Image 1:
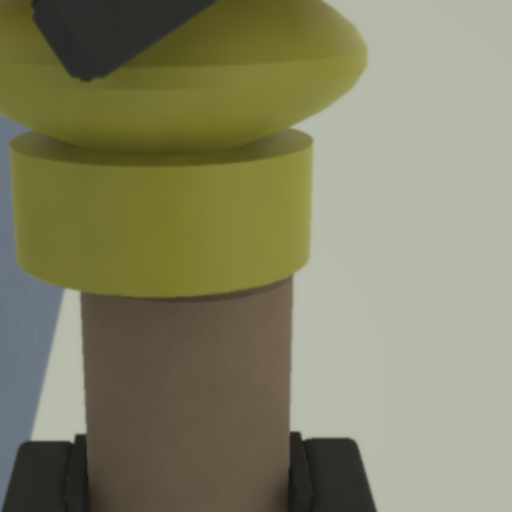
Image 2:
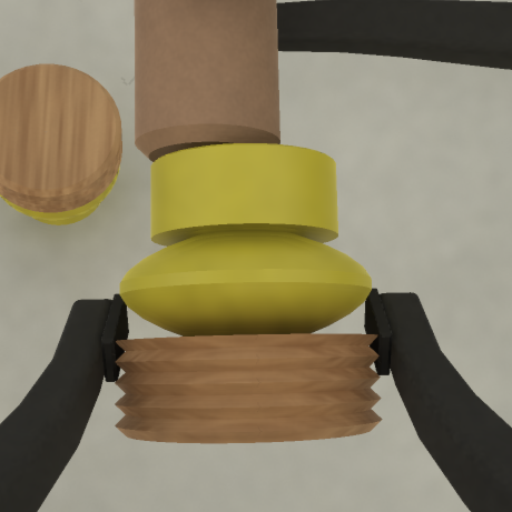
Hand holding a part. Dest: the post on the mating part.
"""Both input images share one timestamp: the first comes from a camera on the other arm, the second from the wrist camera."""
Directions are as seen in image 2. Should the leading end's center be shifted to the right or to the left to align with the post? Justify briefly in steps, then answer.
Leading end at [243, 166], post at [208, 157]
Gap along the axis ≈ 1.0 mm
Pushed straight on, it lands at [243, 160]
Its miss has a component of 35.0 px to the right
Scale that way ≈ 6.59 px/mm
Offset = 35.0 / 6.59 = 5.3 mm
Final answer: Left
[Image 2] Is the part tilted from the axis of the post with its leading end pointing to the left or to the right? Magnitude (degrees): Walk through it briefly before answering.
Leading end at [243, 166]
30 mm back along its center line: [247, 364]
If it were straight, that would be at [247, 364]
The difference has a component of 0.0 px to the left
At about 6.75 px/mm, that's 0.0 / 6.75 = 0.0 mm
Its back end leans asin(0.0 / 30) = 0° that way
Final answer: 0°
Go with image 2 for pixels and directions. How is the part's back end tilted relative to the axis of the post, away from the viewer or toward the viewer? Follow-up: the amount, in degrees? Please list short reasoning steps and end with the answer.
If it were straight, the part would be seen about 77° from end-on
It's seen about 77° from end-on
Its back end leans 77 - 77 = 0°
Final answer: 0°
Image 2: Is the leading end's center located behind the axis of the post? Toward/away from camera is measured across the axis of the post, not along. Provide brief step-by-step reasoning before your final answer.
Image 2: leading end at [243, 166], post at [208, 157]
Image 1: leading end at [163, 256], post at [186, 252]
Let g be the gap along the axis, d the offset away from image 2's camera, and s the offset to the right in image 2
s ≈ 5.3 mm
In image 2 it looks 1.5 mm out along the axis: 0.97 g + 0.24 d - 0.01 s = 1.5
In image 1 it looks -2.2 mm across the axis (right is positive): -1.0 d + 0.01 s = -2.2
Solving: g = 1.0 mm, d = 2.3 mm
Final answer: Yes
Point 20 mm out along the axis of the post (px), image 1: [184, 47]
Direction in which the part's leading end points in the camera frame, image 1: [0.01, 0.93, 0.36]
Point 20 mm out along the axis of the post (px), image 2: [210, 289]
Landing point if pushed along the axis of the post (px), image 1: [164, 266]
